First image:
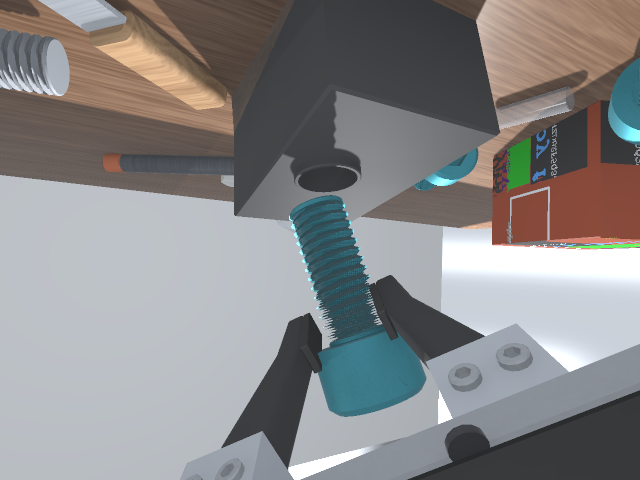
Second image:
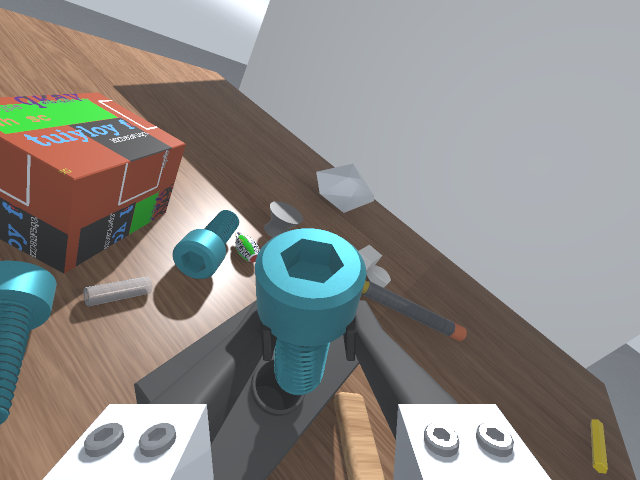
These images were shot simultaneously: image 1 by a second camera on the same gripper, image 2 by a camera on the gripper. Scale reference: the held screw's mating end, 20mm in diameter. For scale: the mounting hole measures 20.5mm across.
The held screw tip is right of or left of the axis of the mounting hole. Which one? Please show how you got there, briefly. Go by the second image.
Tip at (298, 371), mounting hole at (280, 383)
Gap along the axis ≈ 8.2 mm
Pushed straight in, it lands at (293, 379)
Its miss has a component of 12.7 px right
Scale that way ≈ 2.32 px/mm
Offset = 12.7 / 2.32 = 5.5 mm
Answer: Right

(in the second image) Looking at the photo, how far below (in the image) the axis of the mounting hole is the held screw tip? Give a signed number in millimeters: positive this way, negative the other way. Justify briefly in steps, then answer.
Tip at (298, 371), mounting hole at (280, 383)
Gap along the axis ≈ 8.2 mm
Pushed straight in, it lands at (293, 379)
Its miss has a component of 5.6 px up in the image
Scale that way ≈ 2.43 px/mm
Offset = 5.6 / 2.43 = 2.3 mm
Answer: -2.3

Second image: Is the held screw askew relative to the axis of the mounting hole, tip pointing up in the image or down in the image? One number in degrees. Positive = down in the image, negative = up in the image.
4

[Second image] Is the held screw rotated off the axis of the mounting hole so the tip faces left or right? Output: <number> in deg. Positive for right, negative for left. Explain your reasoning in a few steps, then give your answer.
Tip at (298, 371)
50 mm back along its center line: (308, 292)
If it were straight, that would be at (346, 306)
The difference has a component of 36.9 px left
At about 3.15 px/mm, that's 36.9 / 3.15 = 11.7 mm
Its tail end leans asin(11.7 / 50) = 14° that way, so its tip points right
Answer: 14
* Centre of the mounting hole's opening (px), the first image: (327, 180)
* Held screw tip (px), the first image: (315, 207)
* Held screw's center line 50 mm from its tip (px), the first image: (363, 351)
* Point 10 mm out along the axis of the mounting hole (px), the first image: (329, 207)
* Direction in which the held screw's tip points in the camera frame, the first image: [-0.30, -0.92, 0.24]
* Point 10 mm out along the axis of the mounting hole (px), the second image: (286, 373)
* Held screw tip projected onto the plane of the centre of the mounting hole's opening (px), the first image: (314, 185)

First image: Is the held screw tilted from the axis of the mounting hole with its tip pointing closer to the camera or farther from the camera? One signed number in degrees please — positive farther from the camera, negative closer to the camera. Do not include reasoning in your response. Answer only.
-1
